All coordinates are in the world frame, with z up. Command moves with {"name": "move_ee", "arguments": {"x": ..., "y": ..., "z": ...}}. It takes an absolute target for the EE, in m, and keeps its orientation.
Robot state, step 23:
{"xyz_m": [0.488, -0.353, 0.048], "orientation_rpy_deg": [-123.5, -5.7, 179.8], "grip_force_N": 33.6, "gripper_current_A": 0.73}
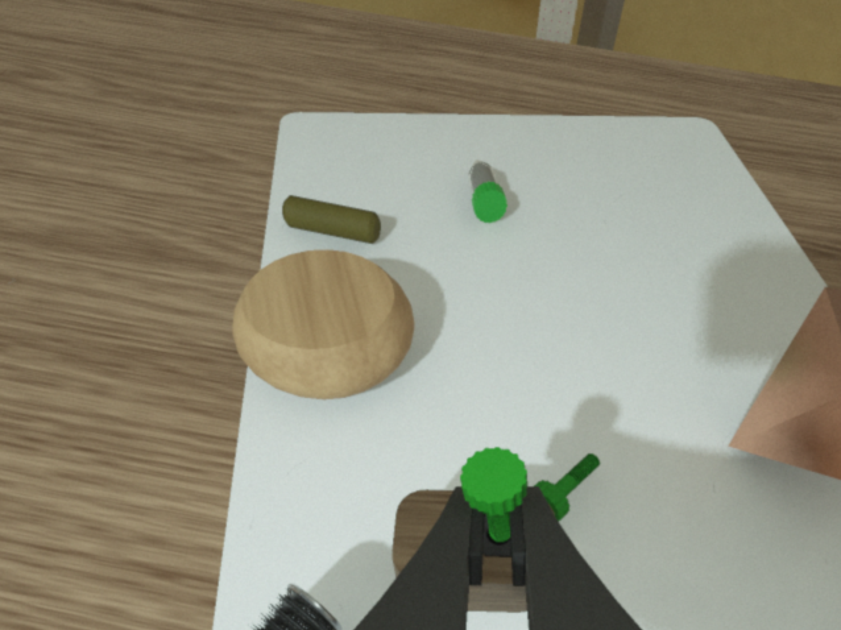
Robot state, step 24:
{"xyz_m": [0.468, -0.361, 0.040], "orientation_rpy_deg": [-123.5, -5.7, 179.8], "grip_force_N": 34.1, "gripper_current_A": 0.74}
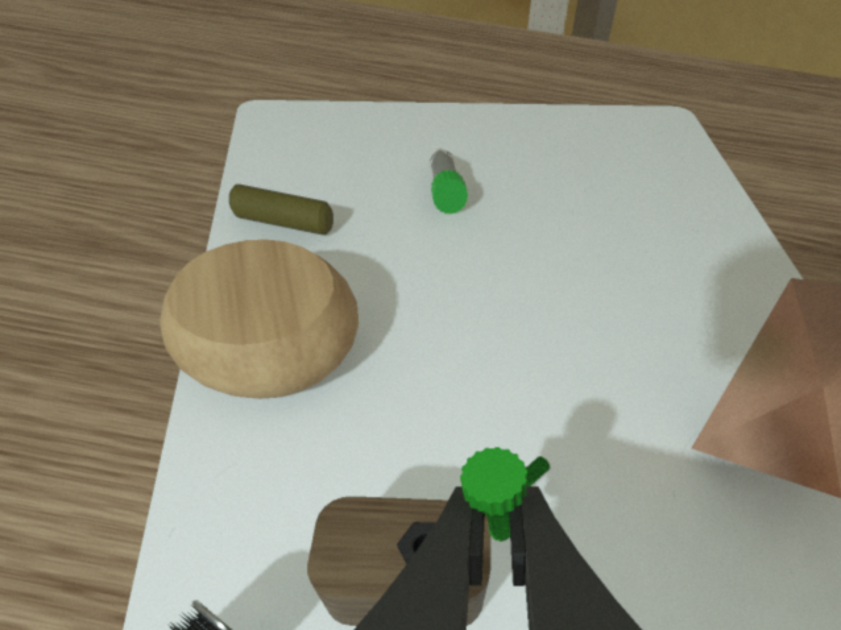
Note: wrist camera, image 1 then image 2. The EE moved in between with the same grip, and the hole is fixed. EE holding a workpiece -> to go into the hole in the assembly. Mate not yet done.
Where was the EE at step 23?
[0.488, -0.353, 0.048]
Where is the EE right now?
[0.468, -0.361, 0.040]
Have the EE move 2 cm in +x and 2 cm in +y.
{"name": "move_ee", "arguments": {"x": 0.488, "y": -0.341, "z": 0.040}}
